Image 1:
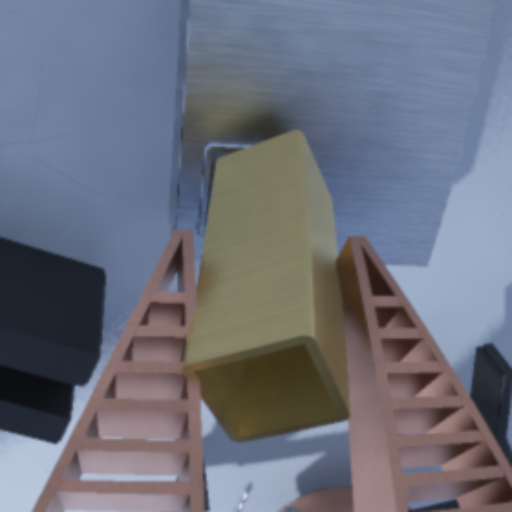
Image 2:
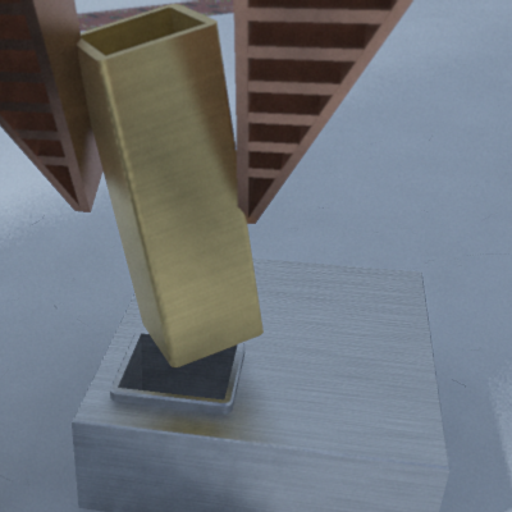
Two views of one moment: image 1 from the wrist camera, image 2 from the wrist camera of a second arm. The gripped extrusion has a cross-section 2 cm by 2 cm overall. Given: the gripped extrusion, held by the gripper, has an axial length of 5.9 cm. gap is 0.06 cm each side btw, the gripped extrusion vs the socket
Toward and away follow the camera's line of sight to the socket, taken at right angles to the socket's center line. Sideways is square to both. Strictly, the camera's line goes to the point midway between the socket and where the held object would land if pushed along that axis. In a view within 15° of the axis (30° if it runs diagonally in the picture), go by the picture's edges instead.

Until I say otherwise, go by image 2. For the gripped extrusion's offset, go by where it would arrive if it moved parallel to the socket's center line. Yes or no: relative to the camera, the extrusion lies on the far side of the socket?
Yes
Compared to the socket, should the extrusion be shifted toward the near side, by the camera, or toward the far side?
Toward the near side, 5.8 mm.
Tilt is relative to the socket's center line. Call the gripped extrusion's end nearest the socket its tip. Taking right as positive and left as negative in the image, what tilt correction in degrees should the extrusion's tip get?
-11°
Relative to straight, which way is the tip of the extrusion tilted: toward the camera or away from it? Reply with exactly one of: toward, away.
away
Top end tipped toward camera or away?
toward
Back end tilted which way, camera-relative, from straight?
Toward the camera.
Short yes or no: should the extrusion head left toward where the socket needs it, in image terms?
Yes
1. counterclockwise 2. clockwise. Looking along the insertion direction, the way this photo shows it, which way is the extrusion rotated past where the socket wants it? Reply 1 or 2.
1
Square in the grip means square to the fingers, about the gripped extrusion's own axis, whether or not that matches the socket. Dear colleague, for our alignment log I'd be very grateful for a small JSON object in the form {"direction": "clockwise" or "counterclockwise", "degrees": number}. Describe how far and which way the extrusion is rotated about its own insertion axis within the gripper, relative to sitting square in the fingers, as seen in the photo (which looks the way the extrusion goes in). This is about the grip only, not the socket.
{"direction": "counterclockwise", "degrees": 32}
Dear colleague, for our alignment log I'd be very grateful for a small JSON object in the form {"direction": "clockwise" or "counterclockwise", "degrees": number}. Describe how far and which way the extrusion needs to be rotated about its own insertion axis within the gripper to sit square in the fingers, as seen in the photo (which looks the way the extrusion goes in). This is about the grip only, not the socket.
{"direction": "clockwise", "degrees": 32}
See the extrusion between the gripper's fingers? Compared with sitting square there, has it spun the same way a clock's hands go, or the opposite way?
It has spun the opposite way to a clock's hands, by 32°.
